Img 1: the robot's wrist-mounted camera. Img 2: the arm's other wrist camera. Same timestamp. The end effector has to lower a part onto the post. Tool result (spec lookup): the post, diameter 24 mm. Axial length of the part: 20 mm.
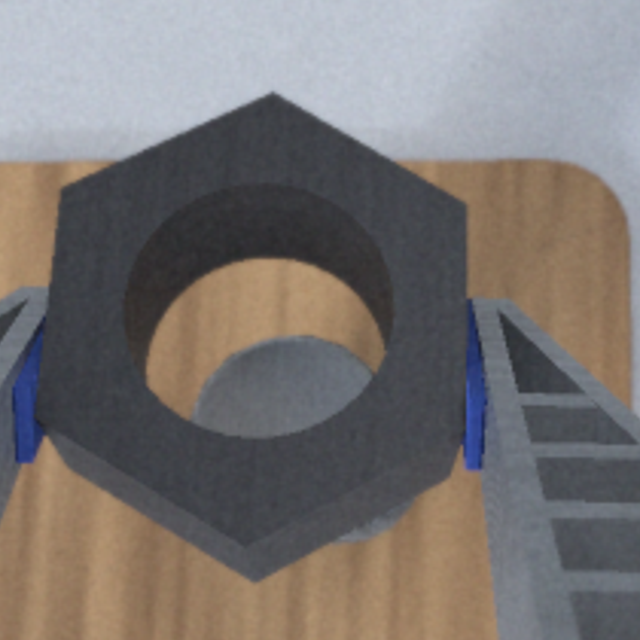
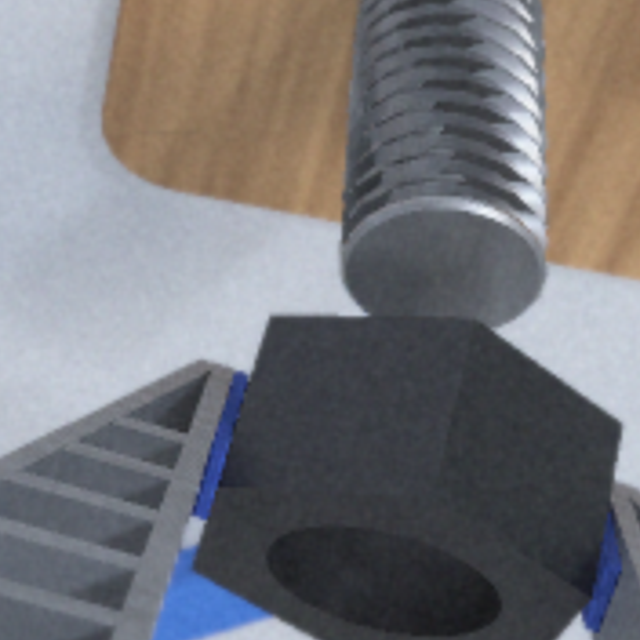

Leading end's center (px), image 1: (267, 369)
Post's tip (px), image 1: (289, 435)
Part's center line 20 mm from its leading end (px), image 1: (260, 307)
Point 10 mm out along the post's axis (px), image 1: (272, 428)
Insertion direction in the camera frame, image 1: [0.04, 0.20, 0.98]
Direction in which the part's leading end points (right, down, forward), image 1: [-0.10, 0.37, 0.92]
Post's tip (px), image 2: (442, 276)
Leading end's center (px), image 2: (424, 414)
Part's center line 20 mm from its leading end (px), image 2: (383, 580)
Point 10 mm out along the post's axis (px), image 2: (441, 345)
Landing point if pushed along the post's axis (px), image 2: (428, 308)
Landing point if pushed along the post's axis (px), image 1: (292, 384)

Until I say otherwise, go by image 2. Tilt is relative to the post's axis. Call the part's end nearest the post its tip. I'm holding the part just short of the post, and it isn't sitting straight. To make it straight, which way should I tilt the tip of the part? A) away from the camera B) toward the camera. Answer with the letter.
A

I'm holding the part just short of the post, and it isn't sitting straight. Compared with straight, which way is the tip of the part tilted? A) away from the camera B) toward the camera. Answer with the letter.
B

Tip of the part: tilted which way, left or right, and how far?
10° to the right

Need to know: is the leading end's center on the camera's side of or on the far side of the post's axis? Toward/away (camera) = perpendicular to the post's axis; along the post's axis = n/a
Far side

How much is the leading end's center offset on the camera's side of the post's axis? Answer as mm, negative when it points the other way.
-5.6

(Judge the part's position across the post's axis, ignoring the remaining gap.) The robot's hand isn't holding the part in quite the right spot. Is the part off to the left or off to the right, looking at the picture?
It's off to the left.

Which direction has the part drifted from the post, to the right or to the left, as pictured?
It has drifted to the left.

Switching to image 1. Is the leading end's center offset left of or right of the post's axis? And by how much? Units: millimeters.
Right, 0.3 mm
